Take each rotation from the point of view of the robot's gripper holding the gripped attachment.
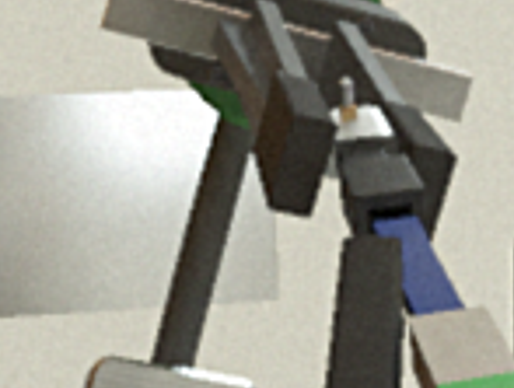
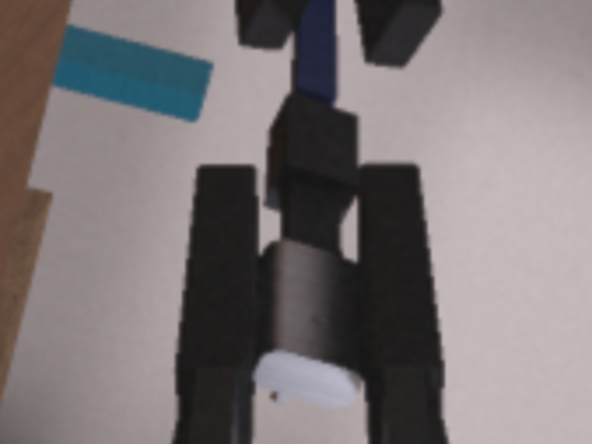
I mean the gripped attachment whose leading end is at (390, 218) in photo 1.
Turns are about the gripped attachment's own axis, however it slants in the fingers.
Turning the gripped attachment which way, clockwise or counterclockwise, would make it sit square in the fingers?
Counterclockwise
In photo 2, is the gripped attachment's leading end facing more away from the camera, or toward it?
Away
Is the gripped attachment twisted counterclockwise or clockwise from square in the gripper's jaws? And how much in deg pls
Clockwise, 22 deg
